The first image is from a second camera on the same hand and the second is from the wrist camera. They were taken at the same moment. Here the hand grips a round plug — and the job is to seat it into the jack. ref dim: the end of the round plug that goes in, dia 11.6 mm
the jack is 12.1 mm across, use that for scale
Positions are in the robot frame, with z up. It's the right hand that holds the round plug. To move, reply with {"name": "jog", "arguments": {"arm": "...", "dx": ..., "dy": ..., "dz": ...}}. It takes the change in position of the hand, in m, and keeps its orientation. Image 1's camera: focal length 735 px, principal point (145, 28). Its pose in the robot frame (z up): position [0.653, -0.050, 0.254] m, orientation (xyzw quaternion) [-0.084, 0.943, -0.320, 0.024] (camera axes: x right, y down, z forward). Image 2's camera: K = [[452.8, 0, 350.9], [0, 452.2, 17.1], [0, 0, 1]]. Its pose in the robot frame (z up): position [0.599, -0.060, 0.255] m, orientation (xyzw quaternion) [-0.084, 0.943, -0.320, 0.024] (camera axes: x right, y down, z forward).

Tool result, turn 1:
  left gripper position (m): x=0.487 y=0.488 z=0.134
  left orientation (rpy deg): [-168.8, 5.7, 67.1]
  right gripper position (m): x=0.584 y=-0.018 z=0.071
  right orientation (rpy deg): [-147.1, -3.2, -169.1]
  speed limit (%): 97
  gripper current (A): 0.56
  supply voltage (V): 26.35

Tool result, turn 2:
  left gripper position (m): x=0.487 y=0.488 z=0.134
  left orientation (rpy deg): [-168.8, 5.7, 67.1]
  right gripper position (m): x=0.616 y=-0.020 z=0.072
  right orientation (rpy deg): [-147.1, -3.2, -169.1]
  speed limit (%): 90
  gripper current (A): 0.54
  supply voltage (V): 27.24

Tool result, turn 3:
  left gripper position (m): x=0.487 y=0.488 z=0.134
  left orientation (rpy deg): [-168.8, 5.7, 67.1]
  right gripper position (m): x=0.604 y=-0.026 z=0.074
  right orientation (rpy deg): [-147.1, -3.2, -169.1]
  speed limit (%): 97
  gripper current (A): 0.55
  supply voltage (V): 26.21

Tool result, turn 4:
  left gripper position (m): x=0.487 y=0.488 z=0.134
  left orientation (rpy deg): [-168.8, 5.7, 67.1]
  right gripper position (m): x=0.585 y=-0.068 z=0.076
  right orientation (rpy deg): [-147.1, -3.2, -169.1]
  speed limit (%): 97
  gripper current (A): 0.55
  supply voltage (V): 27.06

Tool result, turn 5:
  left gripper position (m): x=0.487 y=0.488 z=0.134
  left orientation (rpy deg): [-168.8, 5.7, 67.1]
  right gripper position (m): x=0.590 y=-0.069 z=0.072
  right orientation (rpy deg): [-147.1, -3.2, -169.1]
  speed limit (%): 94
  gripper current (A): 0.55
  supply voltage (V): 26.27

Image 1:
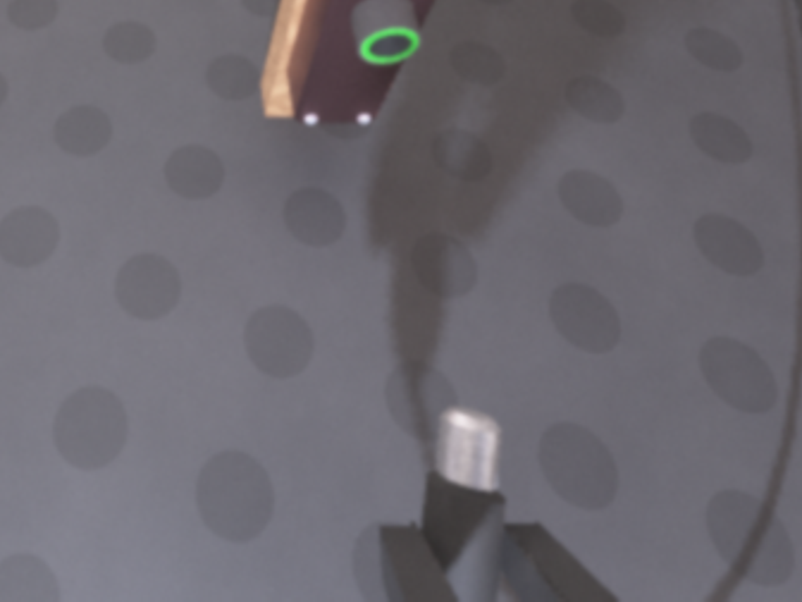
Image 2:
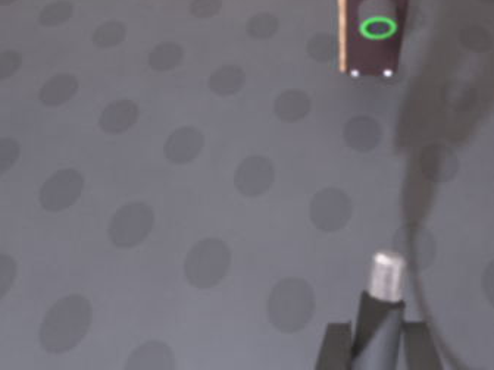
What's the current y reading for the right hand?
-0.069
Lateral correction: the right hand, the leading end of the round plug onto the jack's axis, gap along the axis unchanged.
{"name": "jog", "arguments": {"arm": "right", "dx": 0.000, "dy": 0.000, "dz": 0.008}}
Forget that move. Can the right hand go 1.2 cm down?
{"name": "jog", "arguments": {"arm": "right", "dx": 0.000, "dy": 0.000, "dz": -0.012}}
